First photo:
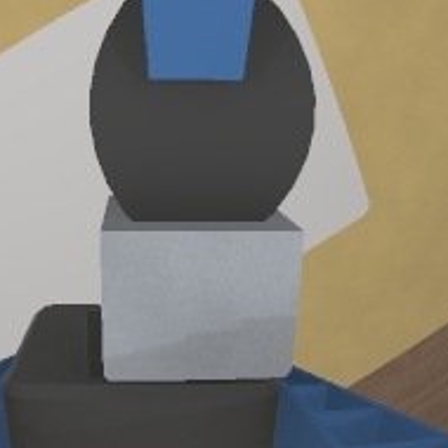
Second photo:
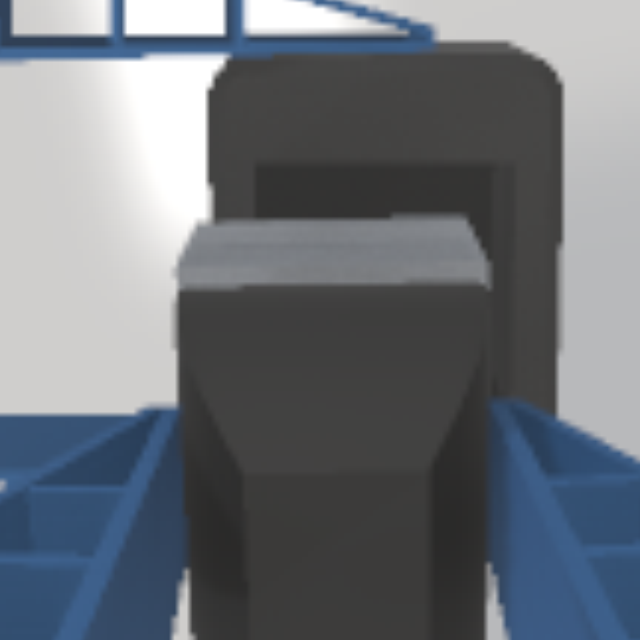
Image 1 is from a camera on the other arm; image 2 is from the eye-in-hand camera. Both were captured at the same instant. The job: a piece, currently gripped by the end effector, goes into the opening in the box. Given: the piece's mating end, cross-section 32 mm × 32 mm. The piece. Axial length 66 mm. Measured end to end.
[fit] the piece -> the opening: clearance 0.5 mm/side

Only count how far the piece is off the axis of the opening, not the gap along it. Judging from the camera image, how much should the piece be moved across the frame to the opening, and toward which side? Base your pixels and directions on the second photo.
5.7 mm toward the right
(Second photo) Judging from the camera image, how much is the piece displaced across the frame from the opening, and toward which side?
5.7 mm toward the left
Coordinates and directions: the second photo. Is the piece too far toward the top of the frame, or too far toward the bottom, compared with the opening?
Too far toward the bottom
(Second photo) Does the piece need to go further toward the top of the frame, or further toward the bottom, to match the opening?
Further toward the top
